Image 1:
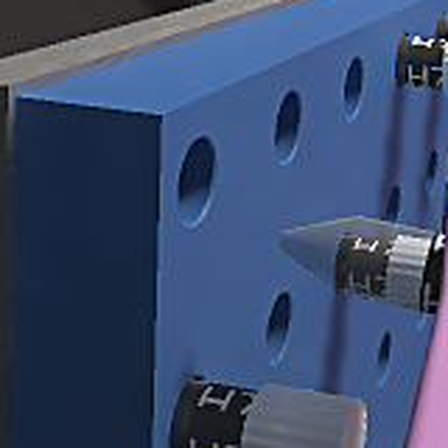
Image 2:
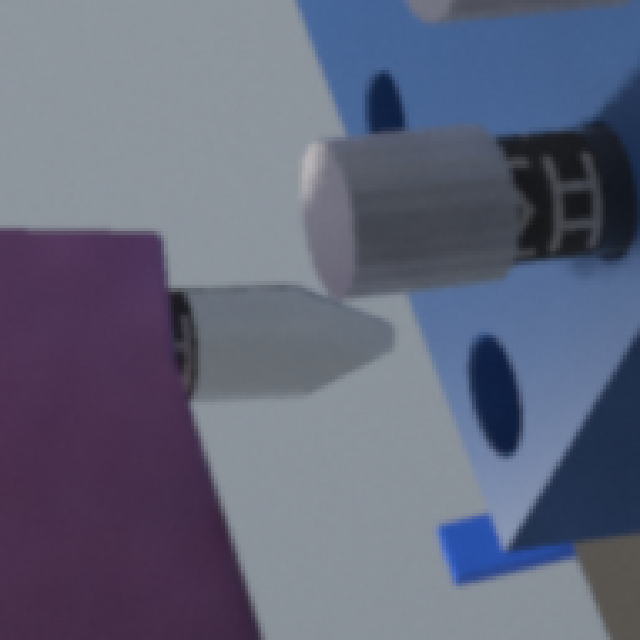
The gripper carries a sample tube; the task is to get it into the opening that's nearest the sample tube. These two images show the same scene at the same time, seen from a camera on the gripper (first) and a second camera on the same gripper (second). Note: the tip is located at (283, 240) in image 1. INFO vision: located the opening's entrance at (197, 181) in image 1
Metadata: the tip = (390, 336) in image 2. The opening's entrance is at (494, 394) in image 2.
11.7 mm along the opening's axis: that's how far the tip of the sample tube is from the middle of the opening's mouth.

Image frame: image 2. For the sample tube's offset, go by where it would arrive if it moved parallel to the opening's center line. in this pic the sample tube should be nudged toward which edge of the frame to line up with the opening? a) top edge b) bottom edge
b

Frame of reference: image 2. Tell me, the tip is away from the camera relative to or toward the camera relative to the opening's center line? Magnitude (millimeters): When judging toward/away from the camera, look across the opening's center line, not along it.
Toward, 5 mm

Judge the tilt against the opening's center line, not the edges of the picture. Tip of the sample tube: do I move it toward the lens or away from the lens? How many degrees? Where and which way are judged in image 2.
Toward the lens, 3°

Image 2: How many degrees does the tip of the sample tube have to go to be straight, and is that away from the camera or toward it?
3°, toward the camera
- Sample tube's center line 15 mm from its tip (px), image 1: (384, 262)
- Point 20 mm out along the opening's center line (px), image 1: (332, 200)
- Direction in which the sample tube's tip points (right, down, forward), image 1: [-0.97, -0.18, 0.18]
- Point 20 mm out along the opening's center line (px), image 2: (306, 418)
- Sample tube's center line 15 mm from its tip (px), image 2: (245, 342)
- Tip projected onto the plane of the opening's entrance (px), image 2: (502, 322)
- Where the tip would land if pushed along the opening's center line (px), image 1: (206, 228)
